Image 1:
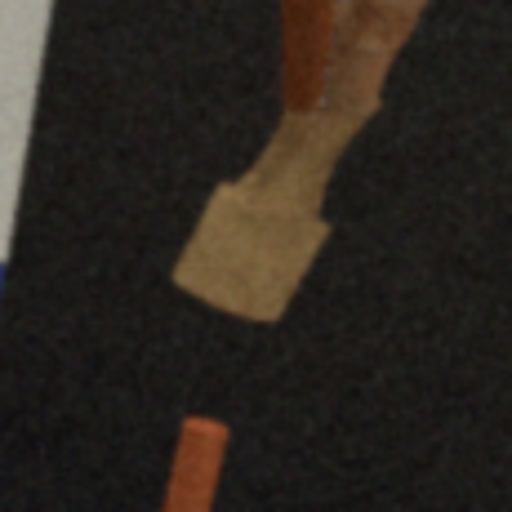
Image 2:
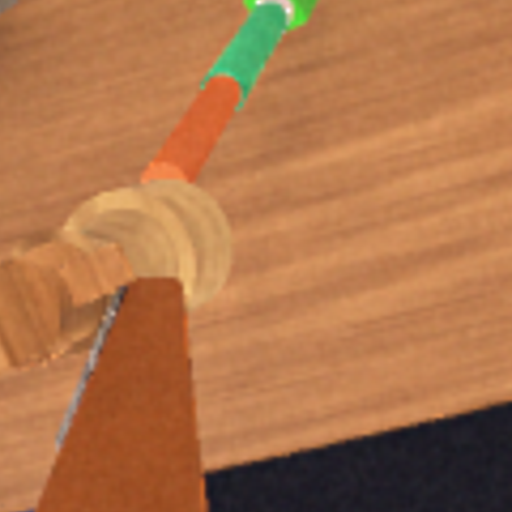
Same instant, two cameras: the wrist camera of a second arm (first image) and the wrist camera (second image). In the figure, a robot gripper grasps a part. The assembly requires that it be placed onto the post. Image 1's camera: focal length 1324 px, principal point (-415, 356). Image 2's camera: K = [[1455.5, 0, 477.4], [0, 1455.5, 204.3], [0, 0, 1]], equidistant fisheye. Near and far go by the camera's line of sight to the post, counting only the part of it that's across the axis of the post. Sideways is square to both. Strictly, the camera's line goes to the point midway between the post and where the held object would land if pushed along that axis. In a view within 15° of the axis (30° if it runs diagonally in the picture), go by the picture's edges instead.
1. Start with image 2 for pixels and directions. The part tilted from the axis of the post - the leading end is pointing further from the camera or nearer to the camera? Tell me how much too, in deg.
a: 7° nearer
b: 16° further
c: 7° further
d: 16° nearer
c
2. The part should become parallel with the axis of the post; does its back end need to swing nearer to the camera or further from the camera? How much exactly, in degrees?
7° further
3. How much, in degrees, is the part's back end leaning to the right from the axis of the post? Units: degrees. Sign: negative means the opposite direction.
-12
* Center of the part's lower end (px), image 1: (224, 297)
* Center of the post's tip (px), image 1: (206, 426)
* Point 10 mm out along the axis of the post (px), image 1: (217, 378)
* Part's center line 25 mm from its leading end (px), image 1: (293, 170)
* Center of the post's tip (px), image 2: (164, 186)
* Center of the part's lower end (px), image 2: (168, 246)
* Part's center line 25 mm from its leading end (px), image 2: (106, 272)
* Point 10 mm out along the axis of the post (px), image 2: (151, 206)
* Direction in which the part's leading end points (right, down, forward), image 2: [0.10, -0.10, 0.99]
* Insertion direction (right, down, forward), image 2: [-0.01, -0.32, 0.95]
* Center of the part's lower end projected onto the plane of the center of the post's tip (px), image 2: (200, 187)
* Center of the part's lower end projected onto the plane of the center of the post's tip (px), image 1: (192, 433)
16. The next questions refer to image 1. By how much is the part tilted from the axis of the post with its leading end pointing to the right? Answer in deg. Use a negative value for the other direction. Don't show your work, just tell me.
-14
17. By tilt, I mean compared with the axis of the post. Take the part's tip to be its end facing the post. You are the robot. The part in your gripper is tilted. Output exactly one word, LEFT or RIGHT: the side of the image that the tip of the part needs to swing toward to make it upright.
RIGHT
